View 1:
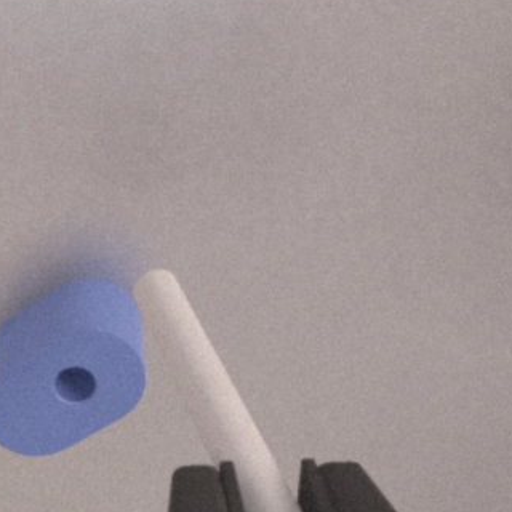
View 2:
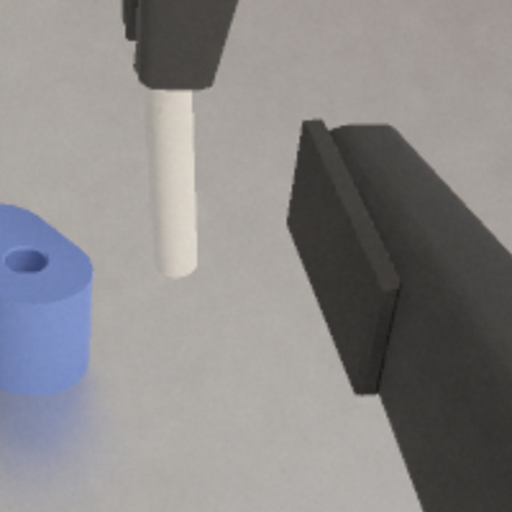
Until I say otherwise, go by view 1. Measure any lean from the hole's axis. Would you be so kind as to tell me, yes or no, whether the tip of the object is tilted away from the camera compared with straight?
No
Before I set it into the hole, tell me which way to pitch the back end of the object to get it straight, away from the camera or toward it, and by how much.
Toward the camera by 8°
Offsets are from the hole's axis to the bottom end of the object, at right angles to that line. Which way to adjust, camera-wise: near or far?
Far.
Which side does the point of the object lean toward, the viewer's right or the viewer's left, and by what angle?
The viewer's left, 13°
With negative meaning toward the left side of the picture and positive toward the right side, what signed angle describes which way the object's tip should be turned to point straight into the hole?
+13°
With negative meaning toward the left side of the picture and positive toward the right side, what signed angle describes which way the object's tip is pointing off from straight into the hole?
-13°
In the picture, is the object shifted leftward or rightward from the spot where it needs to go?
It's shifted rightward.
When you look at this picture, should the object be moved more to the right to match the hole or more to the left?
left
